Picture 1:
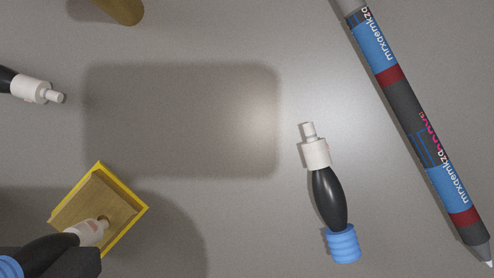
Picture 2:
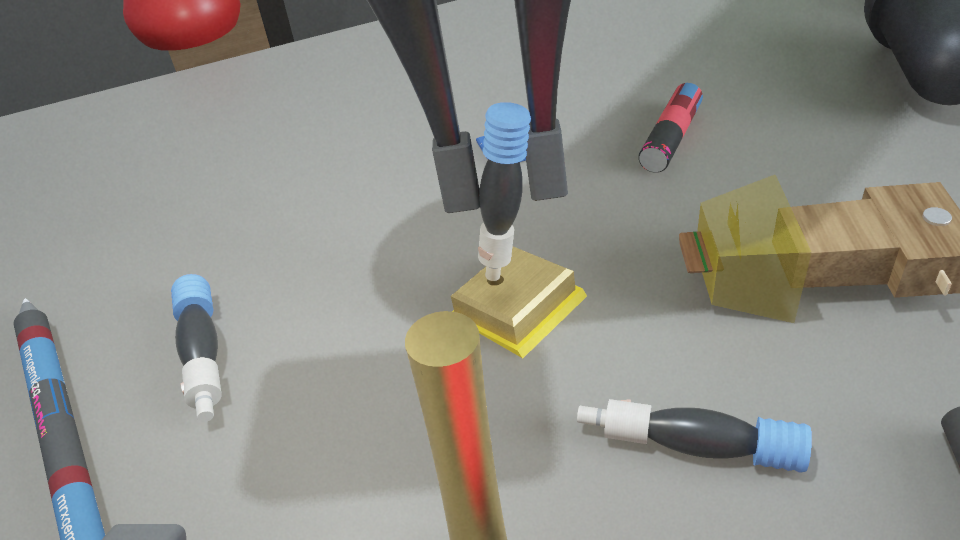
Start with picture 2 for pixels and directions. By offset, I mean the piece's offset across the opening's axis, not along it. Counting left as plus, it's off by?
0.6 mm

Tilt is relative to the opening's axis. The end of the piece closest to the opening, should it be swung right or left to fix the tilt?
It should be swung right.

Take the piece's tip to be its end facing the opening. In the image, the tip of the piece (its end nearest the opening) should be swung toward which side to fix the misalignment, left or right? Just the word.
right

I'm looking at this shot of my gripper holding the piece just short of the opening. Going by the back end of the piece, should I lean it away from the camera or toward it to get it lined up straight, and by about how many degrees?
Away from the camera, 2°

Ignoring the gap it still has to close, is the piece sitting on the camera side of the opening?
No

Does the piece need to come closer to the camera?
Yes.
